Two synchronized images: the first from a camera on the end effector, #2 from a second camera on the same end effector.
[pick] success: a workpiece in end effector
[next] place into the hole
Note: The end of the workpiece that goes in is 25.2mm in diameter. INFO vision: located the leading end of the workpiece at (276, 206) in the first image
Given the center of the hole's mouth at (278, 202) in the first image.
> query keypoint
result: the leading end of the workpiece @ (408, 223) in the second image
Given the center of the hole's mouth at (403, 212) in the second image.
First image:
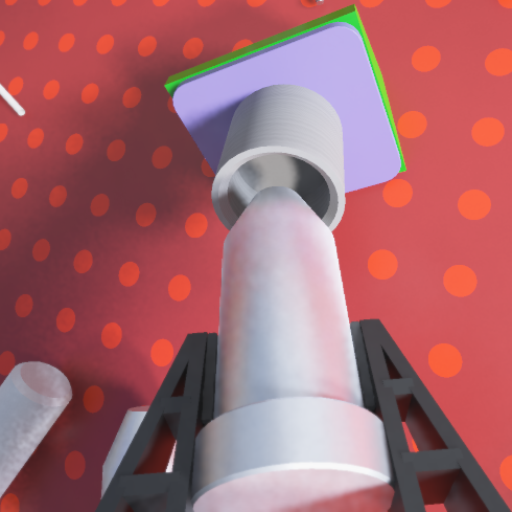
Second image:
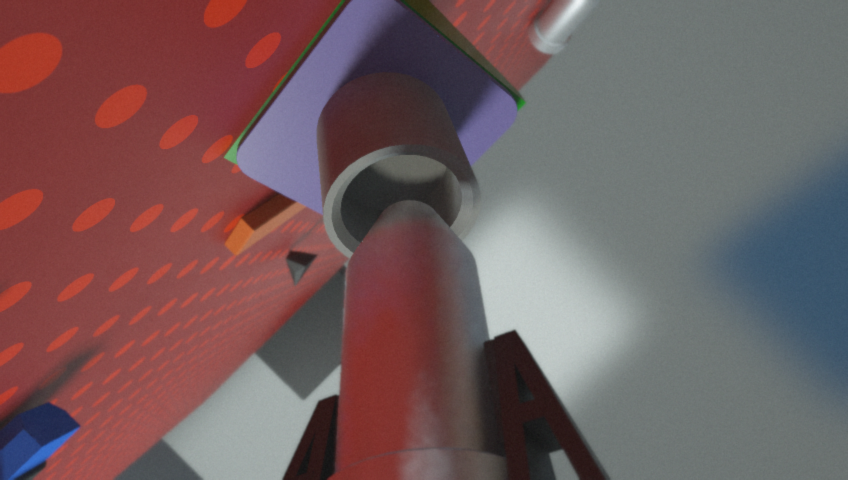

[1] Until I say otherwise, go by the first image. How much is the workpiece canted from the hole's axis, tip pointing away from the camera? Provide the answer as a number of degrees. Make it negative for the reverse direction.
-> -1
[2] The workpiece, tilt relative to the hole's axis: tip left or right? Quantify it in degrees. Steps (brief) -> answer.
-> Tip at (276, 206)
50 mm back along its center line: (288, 399)
If it were straight, that would be at (252, 394)
The difference has a component of 36.4 px right
At about 5.84 px/mm, that's 36.4 / 5.84 = 6.2 mm
Its tail end leans asin(6.2 / 50) = 7° that way, so its tip points left
So: 7° left
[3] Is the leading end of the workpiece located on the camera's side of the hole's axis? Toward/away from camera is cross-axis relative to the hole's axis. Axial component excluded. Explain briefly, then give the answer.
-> The first image: tip at (276, 206), hole at (278, 202)
The second image: tip at (408, 223), hole at (403, 212)
Let g be the gap along the axis, d the offset away from the first image's camera, and s the offset to the right in the first image
s ≈ -0.2 mm
In the first image it looks 0.9 mm out along the axis: 0.64 g + 0.77 d = 0.9
In the second image it looks 2.6 mm out along the axis: 0.64 g - 0.76 d + 0.13 s = 2.6
Solving: g = 2.8 mm, d = -1.1 mm
So: yes
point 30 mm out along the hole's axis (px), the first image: (266, 294)
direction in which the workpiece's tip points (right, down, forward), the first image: [-0.06, -0.67, 0.74]
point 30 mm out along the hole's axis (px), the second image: (430, 319)
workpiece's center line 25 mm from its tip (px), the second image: (414, 317)
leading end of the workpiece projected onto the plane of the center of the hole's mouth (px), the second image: (406, 215)
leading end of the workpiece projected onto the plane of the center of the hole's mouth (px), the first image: (277, 199)
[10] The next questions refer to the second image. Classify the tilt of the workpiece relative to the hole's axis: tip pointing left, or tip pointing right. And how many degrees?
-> 7° right
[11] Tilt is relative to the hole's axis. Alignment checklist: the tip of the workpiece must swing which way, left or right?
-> left
